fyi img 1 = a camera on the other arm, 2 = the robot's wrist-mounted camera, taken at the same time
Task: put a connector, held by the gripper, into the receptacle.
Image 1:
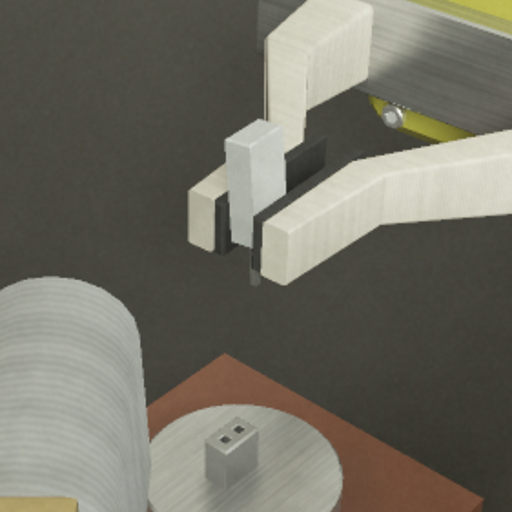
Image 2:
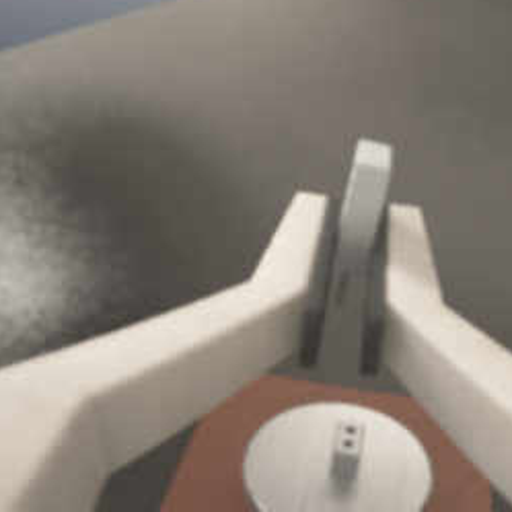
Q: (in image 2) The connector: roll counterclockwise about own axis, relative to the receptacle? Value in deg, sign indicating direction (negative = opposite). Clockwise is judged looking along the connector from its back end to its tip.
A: 3

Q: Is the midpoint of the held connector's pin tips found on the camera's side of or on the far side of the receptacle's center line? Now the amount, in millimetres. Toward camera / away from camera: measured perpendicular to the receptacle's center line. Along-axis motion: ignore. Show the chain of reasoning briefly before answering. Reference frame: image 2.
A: Image 2: tip at (338, 297), receptacle at (349, 436)
Image 1: tip at (262, 278), receptacle at (232, 433)
Let g be the gap along the axis, d the offset away from image 2's camera, and s the offset to the right in image 2
s ≈ -4.7 mm
In image 2 it looks 20.8 mm out along the axis: 0.63 g + 0.77 d + 0.02 s = 20.8
In image 1 it looks 23.7 mm out along the axis: 0.75 g - 0.53 d + 0.41 s = 23.7
Solving: g = 33.8 mm, d = -0.5 mm
Answer: 0.5 mm to the camera's side

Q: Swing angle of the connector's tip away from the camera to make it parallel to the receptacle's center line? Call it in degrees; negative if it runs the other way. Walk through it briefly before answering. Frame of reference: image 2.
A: If it were straight, the connector would be seen about 52° from end-on
It's seen about 52° from end-on
Its back end leans 52 - 52 = 0°
Answer: 0

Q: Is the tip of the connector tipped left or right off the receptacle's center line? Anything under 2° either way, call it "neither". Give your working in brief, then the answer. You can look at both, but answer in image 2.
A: Tip at (338, 297)
20 mm back along its center line: (367, 184)
If it were straight, that would be at (352, 182)
The difference has a component of 15.1 px right
At about 7.4 px/mm, that's 15.1 / 7.4 = 2.0 mm
Its back end leans asin(2.0 / 20) = 6° that way, so its tip points left
Answer: Left

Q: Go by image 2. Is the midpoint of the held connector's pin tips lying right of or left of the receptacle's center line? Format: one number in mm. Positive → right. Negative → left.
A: -4.7
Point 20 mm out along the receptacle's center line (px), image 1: (234, 339)
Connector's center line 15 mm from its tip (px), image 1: (257, 191)
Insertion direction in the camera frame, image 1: [-0.04, 0.80, 0.60]
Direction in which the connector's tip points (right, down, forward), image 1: [0.04, 0.84, 0.55]
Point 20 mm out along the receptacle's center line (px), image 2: (360, 362)
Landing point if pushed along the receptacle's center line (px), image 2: (323, 435)
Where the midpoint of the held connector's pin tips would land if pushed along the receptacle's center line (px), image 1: (256, 443)

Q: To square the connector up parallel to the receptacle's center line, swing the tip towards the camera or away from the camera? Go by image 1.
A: Away

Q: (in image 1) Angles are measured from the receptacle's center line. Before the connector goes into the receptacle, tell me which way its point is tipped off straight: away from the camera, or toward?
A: Toward
